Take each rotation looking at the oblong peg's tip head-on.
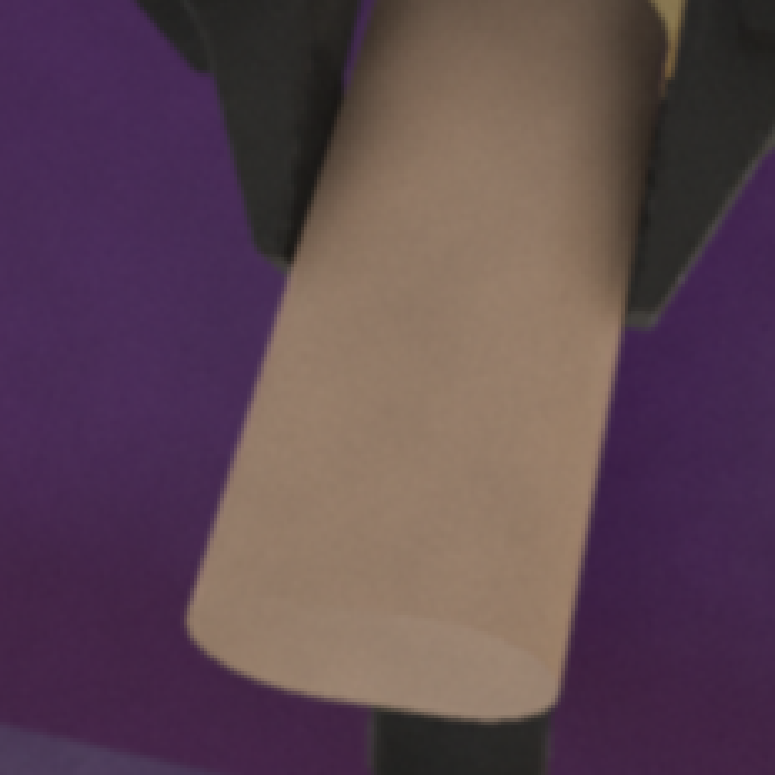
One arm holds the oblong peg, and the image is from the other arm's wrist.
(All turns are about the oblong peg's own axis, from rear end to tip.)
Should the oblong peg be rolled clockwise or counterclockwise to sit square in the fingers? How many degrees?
Clockwise, 7°
